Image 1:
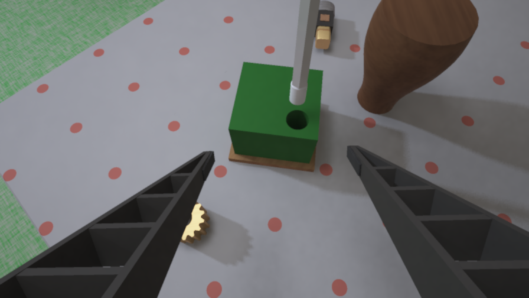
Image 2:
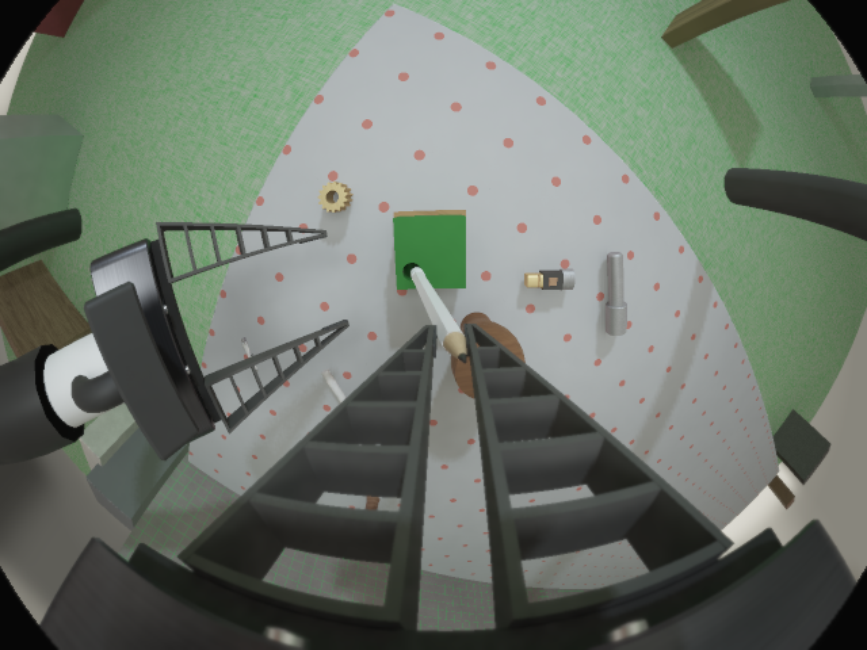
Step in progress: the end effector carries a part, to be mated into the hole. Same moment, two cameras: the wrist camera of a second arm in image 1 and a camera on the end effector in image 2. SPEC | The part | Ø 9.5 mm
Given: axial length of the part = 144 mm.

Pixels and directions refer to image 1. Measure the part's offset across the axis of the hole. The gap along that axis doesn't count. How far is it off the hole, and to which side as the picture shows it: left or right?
2.3 mm to the left

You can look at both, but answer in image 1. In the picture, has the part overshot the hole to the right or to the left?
It has overshot to the left.

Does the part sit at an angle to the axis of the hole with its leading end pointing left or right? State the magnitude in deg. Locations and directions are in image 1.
1.8° right

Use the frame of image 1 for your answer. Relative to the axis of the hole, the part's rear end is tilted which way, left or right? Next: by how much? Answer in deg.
1.8° left

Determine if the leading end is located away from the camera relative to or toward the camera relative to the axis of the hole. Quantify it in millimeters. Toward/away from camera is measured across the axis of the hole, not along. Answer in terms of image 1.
4.3 mm away

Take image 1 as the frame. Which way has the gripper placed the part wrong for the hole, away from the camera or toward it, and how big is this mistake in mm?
Away from the camera, 4.3 mm.

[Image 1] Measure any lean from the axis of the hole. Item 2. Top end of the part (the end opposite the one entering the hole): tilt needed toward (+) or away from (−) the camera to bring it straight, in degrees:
8.7°

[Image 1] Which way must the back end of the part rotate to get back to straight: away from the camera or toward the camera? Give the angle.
Toward the camera, 8.7°
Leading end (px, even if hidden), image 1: x=297, y=100
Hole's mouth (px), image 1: x=297, y=119
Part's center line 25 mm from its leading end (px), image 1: x=301, y=67
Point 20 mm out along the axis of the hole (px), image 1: x=300, y=102
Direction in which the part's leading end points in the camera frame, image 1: [0.01, 0.55, 0.83]
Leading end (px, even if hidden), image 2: x=416, y=273
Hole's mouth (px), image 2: x=412, y=271
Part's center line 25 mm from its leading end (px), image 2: x=420, y=280
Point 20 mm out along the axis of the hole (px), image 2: x=410, y=277
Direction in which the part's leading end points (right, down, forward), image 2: [-0.15, -0.35, 0.93]
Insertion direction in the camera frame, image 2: [0.00, -0.37, 0.93]
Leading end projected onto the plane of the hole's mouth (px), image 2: x=417, y=269
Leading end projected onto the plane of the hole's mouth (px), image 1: x=294, y=113
